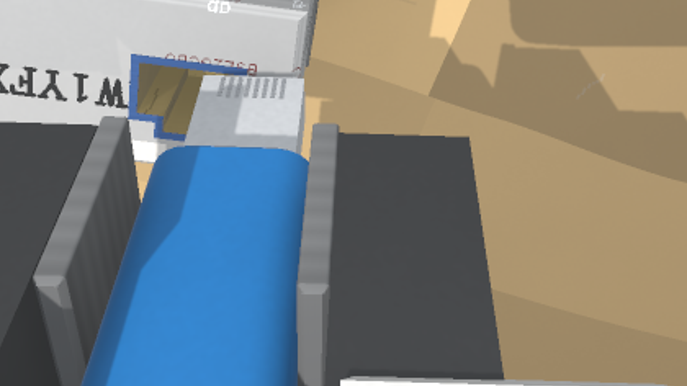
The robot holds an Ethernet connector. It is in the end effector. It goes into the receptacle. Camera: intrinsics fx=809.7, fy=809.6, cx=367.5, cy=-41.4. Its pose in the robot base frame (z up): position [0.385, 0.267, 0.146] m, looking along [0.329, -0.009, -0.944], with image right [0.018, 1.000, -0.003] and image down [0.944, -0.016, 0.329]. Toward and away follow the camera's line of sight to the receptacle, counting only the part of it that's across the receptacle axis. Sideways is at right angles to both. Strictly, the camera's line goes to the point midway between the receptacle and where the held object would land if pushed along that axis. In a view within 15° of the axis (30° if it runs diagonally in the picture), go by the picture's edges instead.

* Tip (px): [255, 97]
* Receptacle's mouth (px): [187, 94]
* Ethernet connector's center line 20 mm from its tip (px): [229, 231]
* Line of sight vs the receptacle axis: 31 deg
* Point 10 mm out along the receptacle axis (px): [167, 138]
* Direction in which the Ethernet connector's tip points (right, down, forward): [0.01, -0.50, 0.87]
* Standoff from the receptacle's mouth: 3.2 mm
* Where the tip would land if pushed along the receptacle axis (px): [259, 84]
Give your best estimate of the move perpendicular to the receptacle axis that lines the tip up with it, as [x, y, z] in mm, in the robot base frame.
[1.2, -8.9, 0.0]
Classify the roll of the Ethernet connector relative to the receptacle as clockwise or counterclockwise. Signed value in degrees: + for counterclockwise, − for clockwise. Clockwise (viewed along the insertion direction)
6
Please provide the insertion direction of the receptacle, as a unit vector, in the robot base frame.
[0.00, 0.00, -1.00]
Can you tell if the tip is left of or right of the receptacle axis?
Right
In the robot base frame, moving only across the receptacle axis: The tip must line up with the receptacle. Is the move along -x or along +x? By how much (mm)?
1.2 mm +x
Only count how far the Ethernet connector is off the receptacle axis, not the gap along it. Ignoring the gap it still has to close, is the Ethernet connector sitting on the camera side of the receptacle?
Yes
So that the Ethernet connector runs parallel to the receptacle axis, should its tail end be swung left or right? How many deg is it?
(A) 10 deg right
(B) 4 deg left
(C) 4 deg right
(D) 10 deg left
B
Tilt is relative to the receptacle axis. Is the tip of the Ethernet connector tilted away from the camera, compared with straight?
No
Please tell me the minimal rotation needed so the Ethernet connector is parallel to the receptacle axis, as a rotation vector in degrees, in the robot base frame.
[0, -11, 0]
